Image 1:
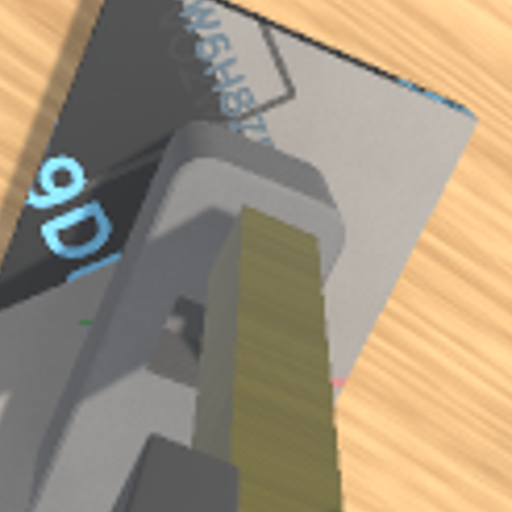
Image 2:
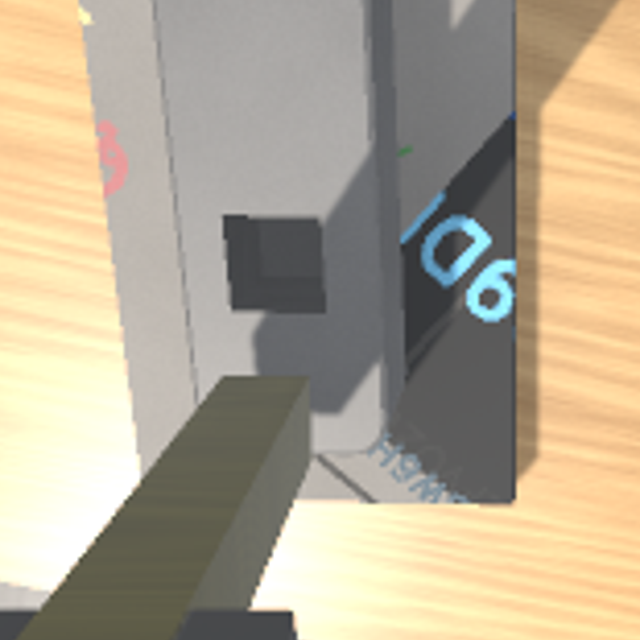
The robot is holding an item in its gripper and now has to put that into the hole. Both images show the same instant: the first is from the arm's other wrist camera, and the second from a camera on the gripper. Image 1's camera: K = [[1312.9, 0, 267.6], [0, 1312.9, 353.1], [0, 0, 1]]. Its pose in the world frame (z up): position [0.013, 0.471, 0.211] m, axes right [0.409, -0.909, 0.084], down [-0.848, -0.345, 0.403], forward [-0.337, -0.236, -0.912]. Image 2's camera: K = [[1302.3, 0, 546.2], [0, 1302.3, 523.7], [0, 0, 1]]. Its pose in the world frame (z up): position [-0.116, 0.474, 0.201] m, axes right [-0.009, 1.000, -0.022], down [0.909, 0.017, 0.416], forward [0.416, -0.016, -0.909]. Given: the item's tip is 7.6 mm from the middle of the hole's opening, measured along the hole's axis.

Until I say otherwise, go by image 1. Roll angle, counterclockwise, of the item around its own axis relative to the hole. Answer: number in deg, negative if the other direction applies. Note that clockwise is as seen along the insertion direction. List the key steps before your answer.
Across its tip, its midline runs from (228, 239) to (297, 269)
Matched to the hole, that would run from (228, 239) to (297, 268)
So it's rolled about 1° clockwise
Final answer: -1
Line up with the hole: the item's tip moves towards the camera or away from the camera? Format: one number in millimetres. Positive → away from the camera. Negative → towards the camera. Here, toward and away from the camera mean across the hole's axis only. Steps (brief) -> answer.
Image 1: tip at (263, 254), hole at (202, 348)
Image 2: tip at (268, 416), hole at (274, 265)
Let g be the gap along the axis, d the offset away from image 1's camera, and s the offset to the right in image 1
s ≈ 12.6 mm
In image 1 it looks -14.4 mm out along the axis: 0.4 g + 0.91 d - 0.06 s = -14.4
In image 2 it looks 14.6 mm across the axis (right is positive): -0.97 d - 0.24 s = 14.6
Solving: g = 7.2 mm, d = -18.2 mm
Final answer: 18.2
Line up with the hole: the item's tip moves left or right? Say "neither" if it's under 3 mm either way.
Left
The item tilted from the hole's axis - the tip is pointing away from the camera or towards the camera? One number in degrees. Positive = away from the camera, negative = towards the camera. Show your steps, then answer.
If it were straight, the item would be seen about 20° from end-on
It's seen about 22° from end-on
Its tail end leans 22 - 20 = 2° away from the camera, so its tip points towards the camera
Final answer: -2
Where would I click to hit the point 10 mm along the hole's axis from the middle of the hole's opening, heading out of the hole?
(204, 372)
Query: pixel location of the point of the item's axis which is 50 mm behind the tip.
(262, 398)
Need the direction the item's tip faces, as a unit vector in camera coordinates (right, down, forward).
[0.00, -0.44, 0.90]
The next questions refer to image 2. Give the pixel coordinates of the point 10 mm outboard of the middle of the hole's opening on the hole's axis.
(260, 281)
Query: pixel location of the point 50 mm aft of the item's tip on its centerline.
(203, 530)
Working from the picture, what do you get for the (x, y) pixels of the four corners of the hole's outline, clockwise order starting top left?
(221, 215), (320, 216), (326, 313), (230, 312)
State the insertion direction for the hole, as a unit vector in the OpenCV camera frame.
[0.02, -0.42, 0.91]
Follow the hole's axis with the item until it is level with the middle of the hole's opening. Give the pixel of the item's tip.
(279, 400)
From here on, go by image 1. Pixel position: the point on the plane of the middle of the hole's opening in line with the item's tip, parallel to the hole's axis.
(259, 239)
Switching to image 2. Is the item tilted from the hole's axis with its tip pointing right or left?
Left
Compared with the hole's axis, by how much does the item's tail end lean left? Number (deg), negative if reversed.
-4
